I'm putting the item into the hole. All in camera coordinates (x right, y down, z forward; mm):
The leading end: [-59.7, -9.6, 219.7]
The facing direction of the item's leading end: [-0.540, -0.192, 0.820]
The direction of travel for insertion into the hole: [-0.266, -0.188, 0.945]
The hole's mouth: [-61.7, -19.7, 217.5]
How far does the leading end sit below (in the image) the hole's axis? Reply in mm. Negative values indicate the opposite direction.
+10.4

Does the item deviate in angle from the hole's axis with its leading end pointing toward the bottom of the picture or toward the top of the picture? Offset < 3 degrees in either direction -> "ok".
ok

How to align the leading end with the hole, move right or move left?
Left

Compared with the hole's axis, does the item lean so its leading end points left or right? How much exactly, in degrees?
Left, 17 degrees
